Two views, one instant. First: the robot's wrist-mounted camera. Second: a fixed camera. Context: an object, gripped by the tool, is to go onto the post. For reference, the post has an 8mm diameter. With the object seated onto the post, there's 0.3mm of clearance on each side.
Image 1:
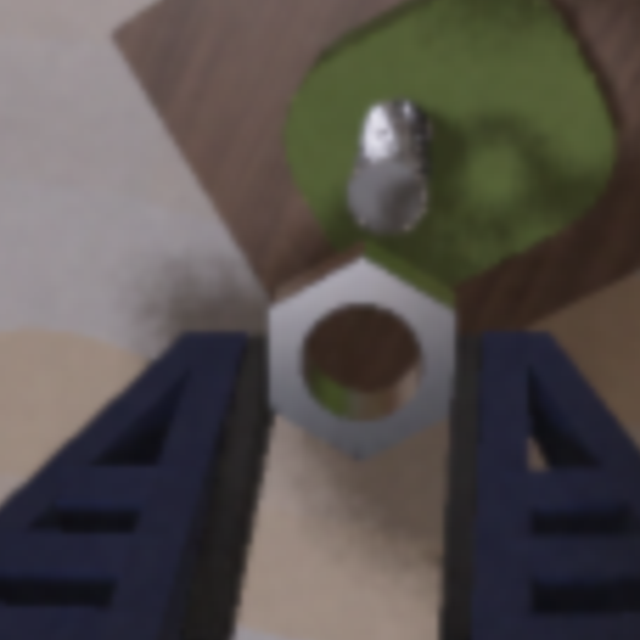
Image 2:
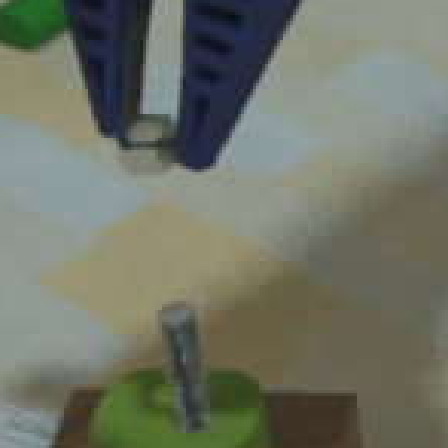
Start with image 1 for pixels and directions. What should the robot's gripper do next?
Tilt the object's tail end 5 deg away from the viewer, pivoting on its leading end. Then slide it straight on.
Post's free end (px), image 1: (386, 197)
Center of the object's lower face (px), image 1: (365, 336)
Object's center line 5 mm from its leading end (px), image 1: (362, 355)
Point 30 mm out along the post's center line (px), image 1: (370, 294)
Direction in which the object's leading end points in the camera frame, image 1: [-0.06, -0.30, 0.95]
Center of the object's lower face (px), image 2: (152, 157)
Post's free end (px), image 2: (175, 311)
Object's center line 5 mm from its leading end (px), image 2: (147, 138)
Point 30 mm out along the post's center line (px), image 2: (158, 195)
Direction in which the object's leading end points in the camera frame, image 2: [0.06, 0.80, 0.60]
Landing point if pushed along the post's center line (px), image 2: (175, 310)
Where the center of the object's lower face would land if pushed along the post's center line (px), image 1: (388, 197)
